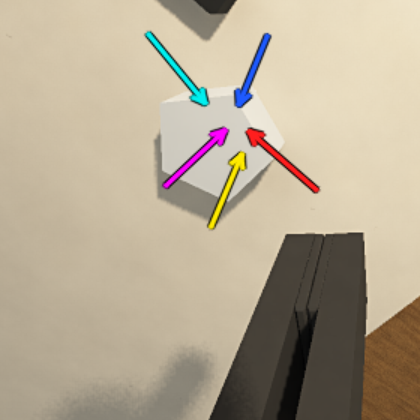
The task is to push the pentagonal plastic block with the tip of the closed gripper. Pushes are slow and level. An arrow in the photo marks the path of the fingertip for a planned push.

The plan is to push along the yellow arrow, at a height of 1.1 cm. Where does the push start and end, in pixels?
From [211, 226] to [241, 154]

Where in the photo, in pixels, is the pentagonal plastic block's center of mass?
[221, 139]

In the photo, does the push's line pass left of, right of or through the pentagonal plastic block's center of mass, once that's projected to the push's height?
Right of it

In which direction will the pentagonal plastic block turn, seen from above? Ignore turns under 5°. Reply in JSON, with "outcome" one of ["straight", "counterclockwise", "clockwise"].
{"outcome": "counterclockwise"}
